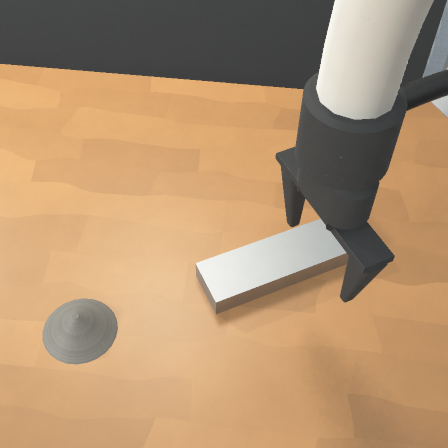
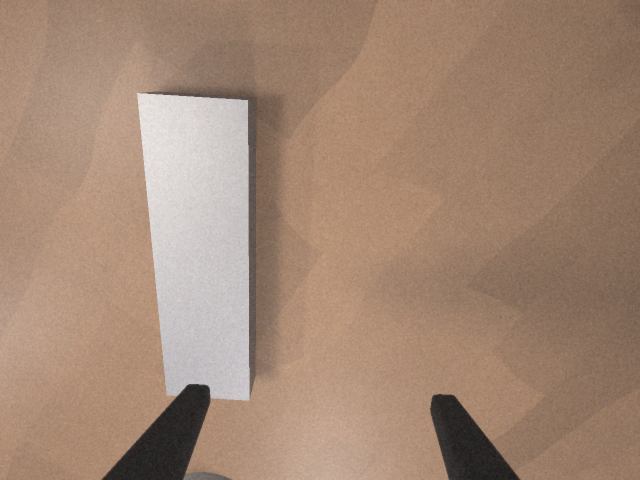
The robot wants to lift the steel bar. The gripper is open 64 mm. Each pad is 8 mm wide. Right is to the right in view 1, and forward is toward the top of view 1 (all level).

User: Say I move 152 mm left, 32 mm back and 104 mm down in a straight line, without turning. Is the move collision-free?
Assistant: No.
